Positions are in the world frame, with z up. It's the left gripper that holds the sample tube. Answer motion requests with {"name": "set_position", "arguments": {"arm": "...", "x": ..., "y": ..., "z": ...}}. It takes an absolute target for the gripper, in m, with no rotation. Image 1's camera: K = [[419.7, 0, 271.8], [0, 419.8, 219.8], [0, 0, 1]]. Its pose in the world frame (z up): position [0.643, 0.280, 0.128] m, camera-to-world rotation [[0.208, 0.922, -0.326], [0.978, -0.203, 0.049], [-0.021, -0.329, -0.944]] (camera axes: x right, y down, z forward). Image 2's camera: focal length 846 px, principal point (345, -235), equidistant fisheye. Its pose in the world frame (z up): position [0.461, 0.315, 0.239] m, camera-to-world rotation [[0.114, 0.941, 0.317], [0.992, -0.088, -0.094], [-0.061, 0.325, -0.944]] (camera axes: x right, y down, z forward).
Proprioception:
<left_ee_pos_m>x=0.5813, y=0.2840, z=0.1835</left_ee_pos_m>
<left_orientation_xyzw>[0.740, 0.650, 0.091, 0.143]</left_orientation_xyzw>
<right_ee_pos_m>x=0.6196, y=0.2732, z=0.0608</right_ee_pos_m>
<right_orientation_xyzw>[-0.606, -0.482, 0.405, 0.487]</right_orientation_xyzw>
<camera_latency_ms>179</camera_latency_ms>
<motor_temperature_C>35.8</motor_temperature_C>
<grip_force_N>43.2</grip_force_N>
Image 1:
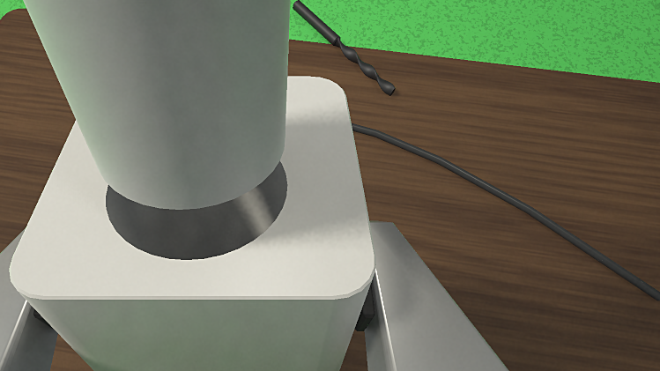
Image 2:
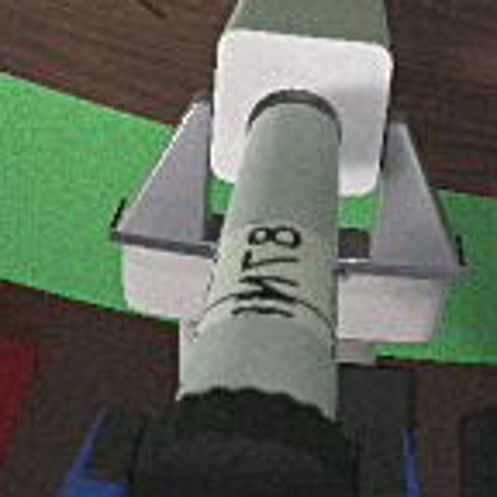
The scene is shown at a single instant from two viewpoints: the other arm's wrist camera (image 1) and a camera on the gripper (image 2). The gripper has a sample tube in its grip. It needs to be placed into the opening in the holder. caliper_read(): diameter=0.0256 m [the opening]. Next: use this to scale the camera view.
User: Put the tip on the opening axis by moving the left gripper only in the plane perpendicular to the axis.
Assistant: {"name": "set_position", "arguments": {"arm": "left", "x": 0.5815, "y": 0.2836, "z": 0.1836}}
